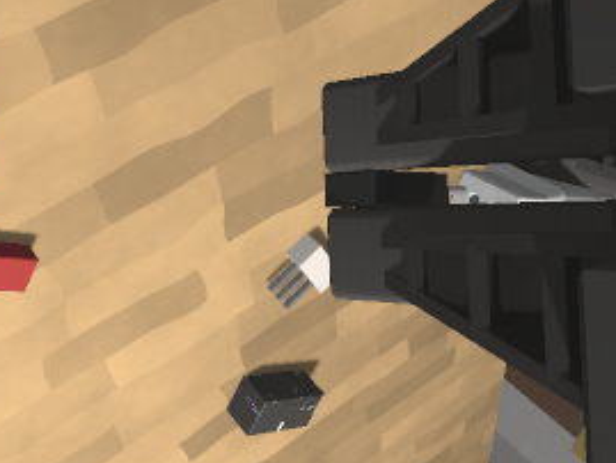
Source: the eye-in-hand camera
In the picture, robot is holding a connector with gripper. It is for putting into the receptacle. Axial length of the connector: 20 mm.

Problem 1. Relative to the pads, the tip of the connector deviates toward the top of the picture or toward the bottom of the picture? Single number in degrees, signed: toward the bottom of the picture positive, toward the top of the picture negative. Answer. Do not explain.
2

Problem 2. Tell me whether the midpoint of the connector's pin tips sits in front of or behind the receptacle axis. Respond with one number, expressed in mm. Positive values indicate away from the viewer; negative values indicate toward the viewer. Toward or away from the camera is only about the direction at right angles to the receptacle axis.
-1

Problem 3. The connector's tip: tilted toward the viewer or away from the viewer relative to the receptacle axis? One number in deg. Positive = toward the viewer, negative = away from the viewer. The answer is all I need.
1

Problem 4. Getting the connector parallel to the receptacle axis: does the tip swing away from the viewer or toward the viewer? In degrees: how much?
1° away

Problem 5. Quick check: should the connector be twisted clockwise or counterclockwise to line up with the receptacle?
clockwise

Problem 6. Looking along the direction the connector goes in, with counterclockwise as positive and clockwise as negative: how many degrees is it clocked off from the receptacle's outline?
28°

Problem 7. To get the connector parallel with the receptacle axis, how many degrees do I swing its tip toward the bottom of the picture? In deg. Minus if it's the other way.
1
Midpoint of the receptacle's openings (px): (482, 203)
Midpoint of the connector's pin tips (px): (453, 190)
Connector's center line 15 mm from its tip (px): (378, 189)
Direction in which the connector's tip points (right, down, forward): [0.78, 0.01, 0.63]
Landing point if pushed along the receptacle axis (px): (487, 192)
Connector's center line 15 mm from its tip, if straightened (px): (379, 187)
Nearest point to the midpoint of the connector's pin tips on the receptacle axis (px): (447, 202)
